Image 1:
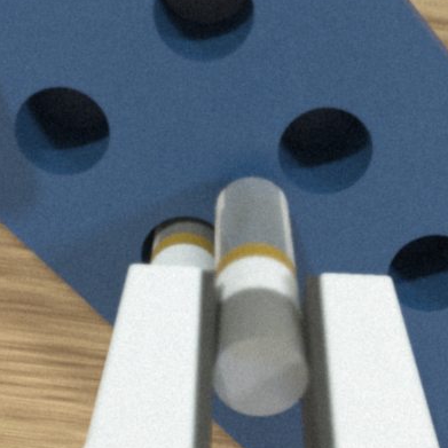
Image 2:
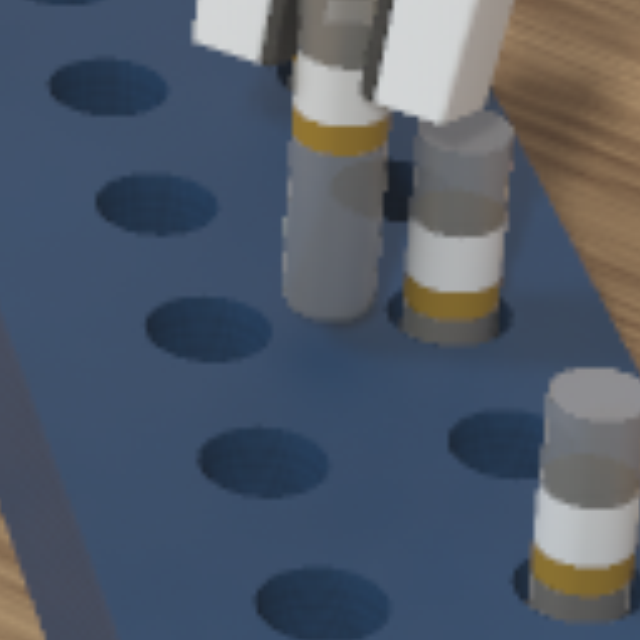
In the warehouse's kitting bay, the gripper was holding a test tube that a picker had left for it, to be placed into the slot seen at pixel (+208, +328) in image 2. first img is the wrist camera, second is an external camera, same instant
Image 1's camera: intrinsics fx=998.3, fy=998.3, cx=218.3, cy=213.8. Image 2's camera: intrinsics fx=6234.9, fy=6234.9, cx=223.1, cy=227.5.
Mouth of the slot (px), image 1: (325, 151)
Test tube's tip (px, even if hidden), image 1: (251, 206)
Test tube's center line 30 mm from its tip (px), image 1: (258, 330)
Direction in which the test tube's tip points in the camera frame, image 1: [0.01, -0.45, 0.89]
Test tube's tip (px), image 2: (328, 298)
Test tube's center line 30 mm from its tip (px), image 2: (347, 34)
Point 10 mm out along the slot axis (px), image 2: (214, 242)
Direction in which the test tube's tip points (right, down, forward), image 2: [-0.05, 0.86, 0.51]
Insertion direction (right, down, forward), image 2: [-0.06, 0.86, 0.50]
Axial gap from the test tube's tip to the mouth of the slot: 3.6 mm
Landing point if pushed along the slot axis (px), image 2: (325, 329)
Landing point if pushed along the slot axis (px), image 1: (250, 194)

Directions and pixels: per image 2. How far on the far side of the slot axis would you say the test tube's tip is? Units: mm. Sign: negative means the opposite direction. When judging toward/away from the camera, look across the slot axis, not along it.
1.6

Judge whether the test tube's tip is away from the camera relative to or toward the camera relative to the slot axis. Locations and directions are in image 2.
Away

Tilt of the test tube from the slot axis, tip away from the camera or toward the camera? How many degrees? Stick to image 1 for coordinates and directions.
Away, 0.4°
